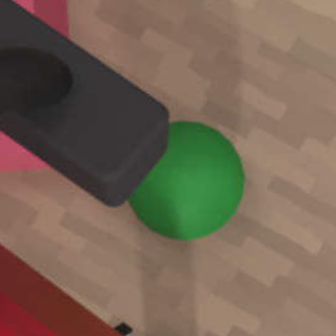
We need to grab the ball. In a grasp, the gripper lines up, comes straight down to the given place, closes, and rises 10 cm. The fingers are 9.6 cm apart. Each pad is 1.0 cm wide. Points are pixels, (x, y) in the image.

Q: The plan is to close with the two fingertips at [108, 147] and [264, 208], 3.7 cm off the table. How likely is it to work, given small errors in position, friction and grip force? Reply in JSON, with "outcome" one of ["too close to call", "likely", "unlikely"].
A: {"outcome": "likely"}
